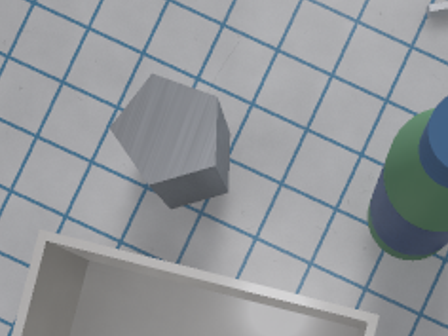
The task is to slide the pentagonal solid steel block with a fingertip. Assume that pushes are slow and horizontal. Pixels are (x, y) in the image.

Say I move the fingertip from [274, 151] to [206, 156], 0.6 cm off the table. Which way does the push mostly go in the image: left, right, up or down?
left

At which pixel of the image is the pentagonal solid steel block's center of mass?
[179, 146]

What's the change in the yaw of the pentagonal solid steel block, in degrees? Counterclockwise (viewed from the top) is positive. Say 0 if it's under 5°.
0
